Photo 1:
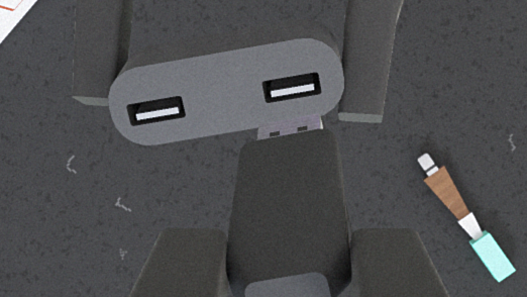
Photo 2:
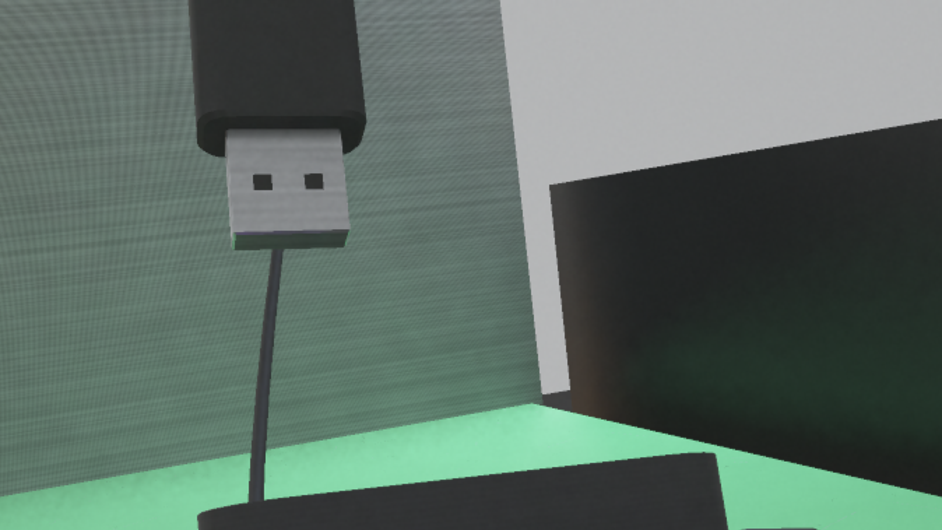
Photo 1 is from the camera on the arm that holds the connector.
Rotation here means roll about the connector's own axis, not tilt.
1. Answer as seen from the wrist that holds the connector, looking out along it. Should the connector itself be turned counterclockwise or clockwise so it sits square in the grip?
clockwise
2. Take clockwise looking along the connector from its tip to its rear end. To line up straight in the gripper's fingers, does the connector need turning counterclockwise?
yes
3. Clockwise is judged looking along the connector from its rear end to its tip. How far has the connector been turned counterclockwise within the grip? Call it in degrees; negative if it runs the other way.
12
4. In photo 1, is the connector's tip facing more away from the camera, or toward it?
away
